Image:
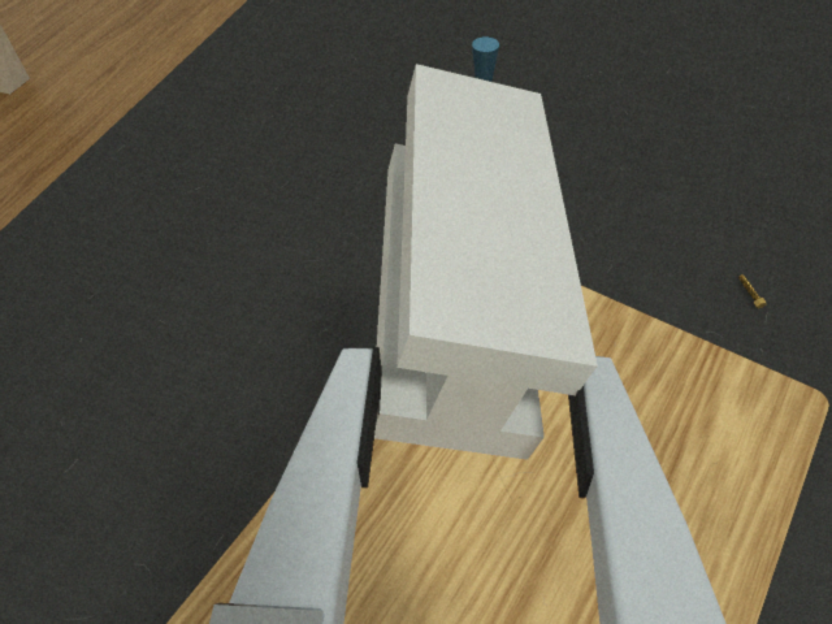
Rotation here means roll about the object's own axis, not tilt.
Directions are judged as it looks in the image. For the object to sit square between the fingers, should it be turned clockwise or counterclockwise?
counterclockwise
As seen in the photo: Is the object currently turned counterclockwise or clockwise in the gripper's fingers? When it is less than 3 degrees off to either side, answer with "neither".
clockwise
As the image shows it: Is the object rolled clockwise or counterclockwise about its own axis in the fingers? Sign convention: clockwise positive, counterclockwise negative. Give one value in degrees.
16
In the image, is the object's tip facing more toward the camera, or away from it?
away
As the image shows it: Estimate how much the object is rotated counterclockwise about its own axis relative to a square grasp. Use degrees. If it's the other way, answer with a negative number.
-16
